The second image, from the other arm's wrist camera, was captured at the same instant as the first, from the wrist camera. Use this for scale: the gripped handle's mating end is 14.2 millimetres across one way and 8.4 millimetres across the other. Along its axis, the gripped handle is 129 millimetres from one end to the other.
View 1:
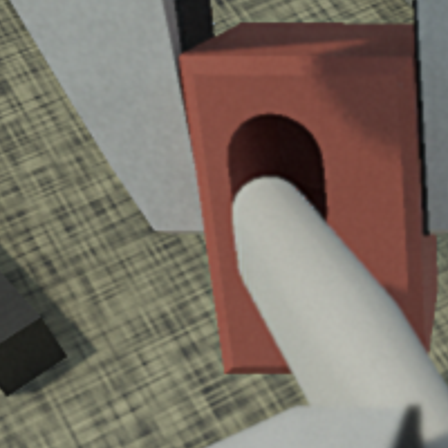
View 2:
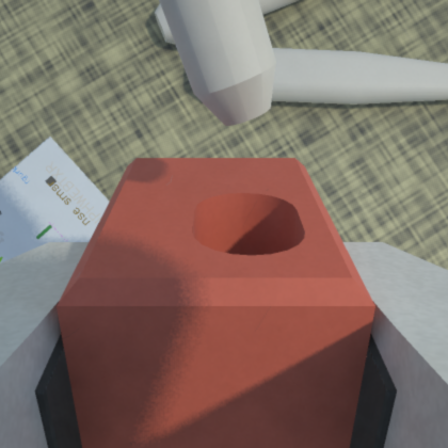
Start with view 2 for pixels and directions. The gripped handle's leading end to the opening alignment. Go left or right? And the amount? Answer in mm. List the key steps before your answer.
Leading end at (246, 112), opening at (247, 220)
Gap along the axis ≈ 11.2 mm
Pushed straight in, it lands at (243, 211)
Its miss has a component of 3.9 px left
Scale that way ≈ 8.76 px/mm
Offset = 3.9 / 8.76 = 0.4 mm
So: Right, 0.4 mm
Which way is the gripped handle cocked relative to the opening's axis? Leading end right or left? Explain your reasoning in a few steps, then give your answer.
Leading end at (246, 112)
10 mm back along its center line: (212, 11)
If it were straight, that would be at (249, 3)
The difference has a component of 36.4 px left
At about 10.41 px/mm, that's 36.4 / 10.41 = 3.5 mm
Its rear end leans asin(3.5 / 10) = 20° that way, so its leading end points right
So: Right
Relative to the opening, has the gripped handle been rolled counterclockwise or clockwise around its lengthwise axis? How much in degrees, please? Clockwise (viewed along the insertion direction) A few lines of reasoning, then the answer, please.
Across its leading end, its midline runs from (223, 120) to (269, 103)
Matched to the opening, that would run from (223, 120) to (269, 103)
So it's rolled about 0°
So: 0 degrees
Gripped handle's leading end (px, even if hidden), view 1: (266, 230)
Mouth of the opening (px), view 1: (278, 186)
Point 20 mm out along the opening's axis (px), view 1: (246, 230)
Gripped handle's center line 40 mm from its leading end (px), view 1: (348, 349)
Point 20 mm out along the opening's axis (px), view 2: (253, 18)
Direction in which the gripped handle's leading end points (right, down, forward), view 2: [0.35, 0.81, 0.47]
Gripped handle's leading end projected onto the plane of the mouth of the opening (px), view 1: (282, 205)
